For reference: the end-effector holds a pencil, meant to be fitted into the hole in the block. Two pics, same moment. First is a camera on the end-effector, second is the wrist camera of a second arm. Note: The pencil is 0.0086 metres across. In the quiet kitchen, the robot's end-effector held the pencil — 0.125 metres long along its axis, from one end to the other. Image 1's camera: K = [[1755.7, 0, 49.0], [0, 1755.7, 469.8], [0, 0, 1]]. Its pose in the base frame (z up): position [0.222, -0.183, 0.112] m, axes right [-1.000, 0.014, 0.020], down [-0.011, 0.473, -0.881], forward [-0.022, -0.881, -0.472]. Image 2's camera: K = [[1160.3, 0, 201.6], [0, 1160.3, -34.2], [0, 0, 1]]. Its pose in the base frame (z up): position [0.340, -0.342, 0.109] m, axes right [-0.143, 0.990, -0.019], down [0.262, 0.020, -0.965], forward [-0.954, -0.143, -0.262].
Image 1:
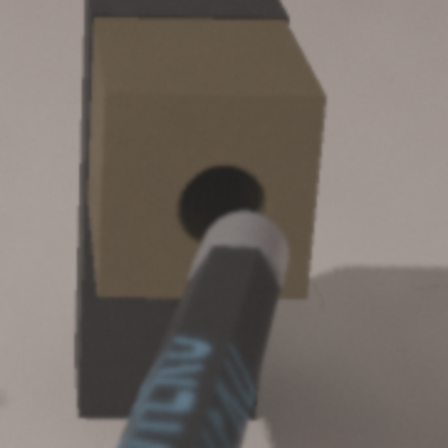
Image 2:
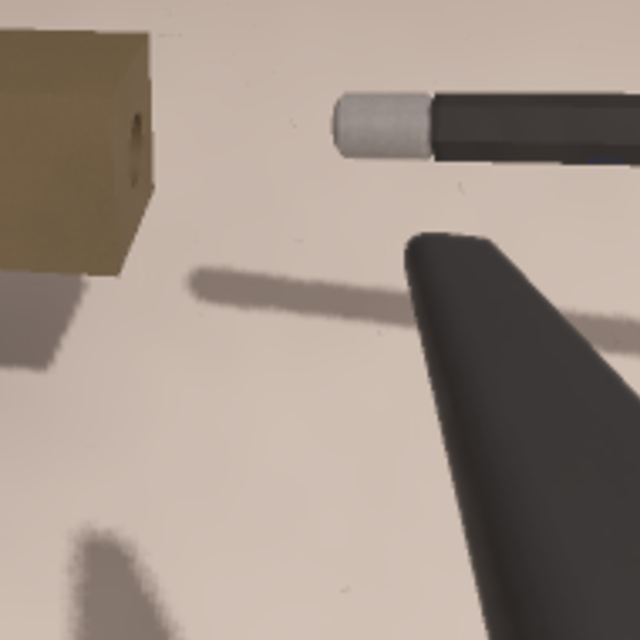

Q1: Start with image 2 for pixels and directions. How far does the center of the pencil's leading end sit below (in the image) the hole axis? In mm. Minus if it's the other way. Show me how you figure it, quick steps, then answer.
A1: Leading end at [338, 125], hole at [137, 150]
Gap along the axis ≈ 27.0 mm
Pushed straight in, it lands at [134, 117]
Its miss has a component of 32.8 px toward the top of the picture
Scale that way ≈ 7.53 px/mm
Offset = 32.8 / 7.53 = 4.4 mm
Answer: -4.4

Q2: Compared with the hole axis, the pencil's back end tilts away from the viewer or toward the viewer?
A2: Toward

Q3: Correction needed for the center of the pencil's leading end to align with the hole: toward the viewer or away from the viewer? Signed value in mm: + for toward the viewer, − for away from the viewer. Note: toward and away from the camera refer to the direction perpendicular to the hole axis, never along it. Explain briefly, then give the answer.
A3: Image 2: leading end at [338, 125], hole at [137, 150]
Image 1: leading end at [245, 252], hole at [223, 208]
Let g be the gap along the axis, d the offset away from image 2's camera, and s the offset downward in image 2
s ≈ -4.4 mm
In image 2 it looks 25.9 mm out along the axis: 0.98 g + 0.19 d = 25.9
In image 1 it looks 0.9 mm across the axis (right is positive): 0.73 d - 0.68 s = 0.9
Solving: g = 27.0 mm, d = -2.9 mm
Answer: -2.9

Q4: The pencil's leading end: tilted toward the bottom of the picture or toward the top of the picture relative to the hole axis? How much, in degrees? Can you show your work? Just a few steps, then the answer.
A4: Leading end at [338, 125]
30 mm back along its center line: [580, 128]
If it were straight, that would be at [577, 134]
The difference has a component of 5.2 px toward the top of the picture
At about 8.17 px/mm, that's 5.2 / 8.17 = 0.6 mm
Its back end leans asin(0.6 / 30) = 1° that way, so its leading end points toward the bottom of the picture
Answer: Down, 1 degree
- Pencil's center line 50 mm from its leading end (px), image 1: [188, 419]
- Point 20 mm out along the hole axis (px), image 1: [242, 274]
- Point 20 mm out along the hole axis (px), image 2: [285, 156]
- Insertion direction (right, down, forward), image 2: [-0.99, -0.02, 0.14]
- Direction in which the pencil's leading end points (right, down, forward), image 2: [-0.93, 0.04, 0.36]
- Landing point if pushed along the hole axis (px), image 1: [218, 165]

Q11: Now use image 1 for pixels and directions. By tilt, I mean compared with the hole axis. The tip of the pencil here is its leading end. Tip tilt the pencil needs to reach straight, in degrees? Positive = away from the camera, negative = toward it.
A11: -10°

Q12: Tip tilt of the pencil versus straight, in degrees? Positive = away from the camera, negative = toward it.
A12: +10°
